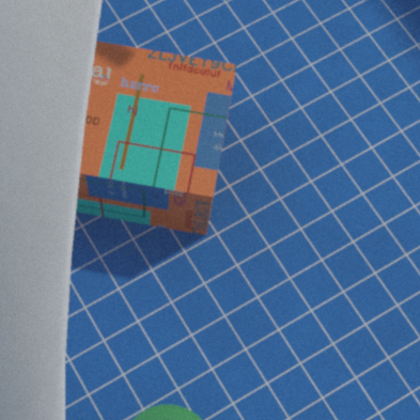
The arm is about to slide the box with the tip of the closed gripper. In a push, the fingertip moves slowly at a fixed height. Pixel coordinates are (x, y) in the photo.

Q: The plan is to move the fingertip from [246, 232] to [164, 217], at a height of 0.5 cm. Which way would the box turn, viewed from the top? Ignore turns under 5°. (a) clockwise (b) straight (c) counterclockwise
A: a
